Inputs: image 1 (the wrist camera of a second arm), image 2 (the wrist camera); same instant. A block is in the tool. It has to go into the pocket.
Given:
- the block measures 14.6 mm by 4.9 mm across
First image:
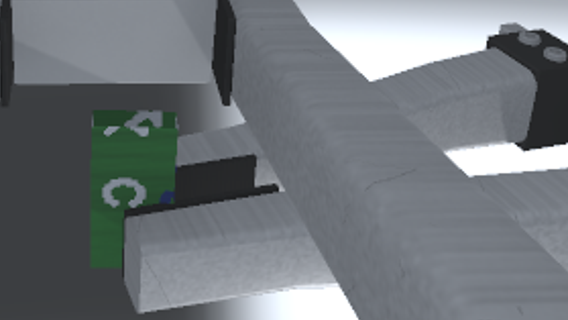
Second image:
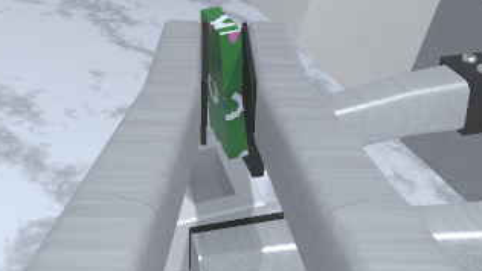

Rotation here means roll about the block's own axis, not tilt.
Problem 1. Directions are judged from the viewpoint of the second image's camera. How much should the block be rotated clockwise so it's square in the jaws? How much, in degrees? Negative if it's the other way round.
17

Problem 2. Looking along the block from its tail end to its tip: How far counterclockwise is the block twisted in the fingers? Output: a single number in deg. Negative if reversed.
17

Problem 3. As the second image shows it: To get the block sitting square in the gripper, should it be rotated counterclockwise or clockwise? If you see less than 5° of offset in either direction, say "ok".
Clockwise
